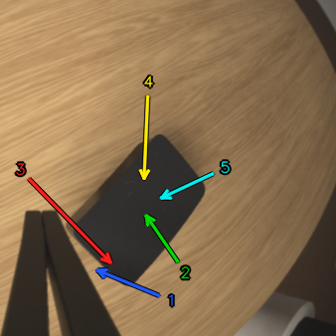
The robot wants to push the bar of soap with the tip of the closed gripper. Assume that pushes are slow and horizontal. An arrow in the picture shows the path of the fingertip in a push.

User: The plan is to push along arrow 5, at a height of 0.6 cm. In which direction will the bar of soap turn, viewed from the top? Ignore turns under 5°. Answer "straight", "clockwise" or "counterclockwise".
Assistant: straight
